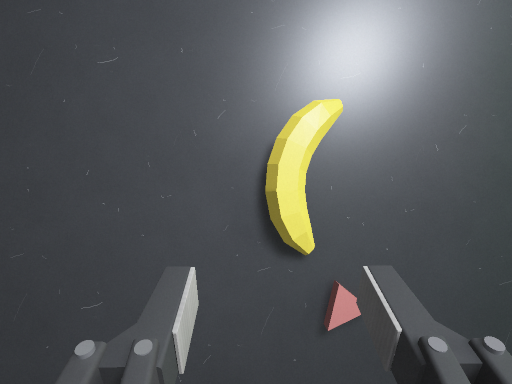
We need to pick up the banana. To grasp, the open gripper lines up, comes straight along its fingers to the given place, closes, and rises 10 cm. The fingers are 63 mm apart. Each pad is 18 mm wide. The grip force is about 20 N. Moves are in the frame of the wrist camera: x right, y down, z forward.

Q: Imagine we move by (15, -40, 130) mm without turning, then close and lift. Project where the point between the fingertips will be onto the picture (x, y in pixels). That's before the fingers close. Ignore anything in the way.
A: (284, 187)

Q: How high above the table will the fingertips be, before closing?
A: 13 mm

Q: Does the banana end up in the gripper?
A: Yes

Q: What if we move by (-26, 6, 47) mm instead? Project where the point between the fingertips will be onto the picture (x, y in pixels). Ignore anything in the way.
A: (223, 269)

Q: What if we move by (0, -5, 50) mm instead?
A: (271, 247)

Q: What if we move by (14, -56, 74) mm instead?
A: (291, 159)

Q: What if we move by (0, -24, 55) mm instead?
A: (271, 213)
